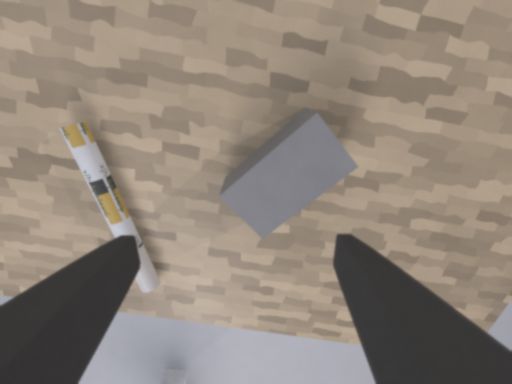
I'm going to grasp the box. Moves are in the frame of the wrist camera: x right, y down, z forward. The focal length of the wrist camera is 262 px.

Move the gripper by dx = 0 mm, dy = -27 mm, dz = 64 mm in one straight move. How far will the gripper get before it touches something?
About 58 mm

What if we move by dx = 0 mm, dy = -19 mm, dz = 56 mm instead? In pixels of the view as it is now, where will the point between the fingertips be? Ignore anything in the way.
(242, 201)

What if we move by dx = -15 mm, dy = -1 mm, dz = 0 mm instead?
(200, 248)
